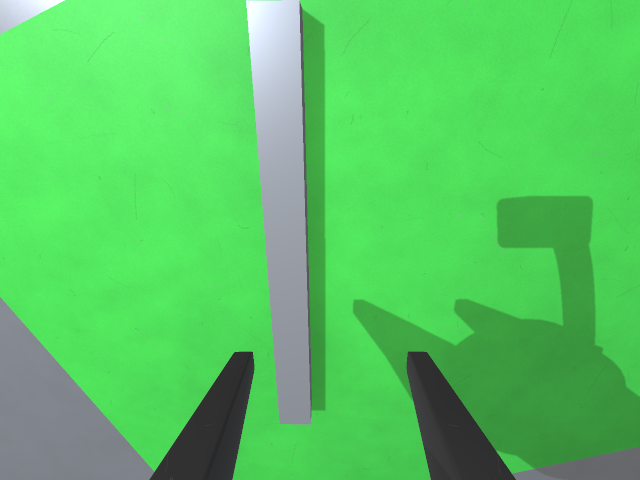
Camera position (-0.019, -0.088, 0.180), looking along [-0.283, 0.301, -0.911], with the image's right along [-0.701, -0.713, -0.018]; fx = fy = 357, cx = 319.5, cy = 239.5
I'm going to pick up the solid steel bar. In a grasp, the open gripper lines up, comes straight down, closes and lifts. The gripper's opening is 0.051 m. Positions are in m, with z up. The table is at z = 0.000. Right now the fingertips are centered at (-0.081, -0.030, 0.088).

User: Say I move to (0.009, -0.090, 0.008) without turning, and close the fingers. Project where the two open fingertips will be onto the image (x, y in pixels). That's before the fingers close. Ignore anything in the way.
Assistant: (222, 23) and (345, 20)

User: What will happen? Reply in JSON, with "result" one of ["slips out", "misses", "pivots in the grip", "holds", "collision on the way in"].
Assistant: {"result": "pivots in the grip"}
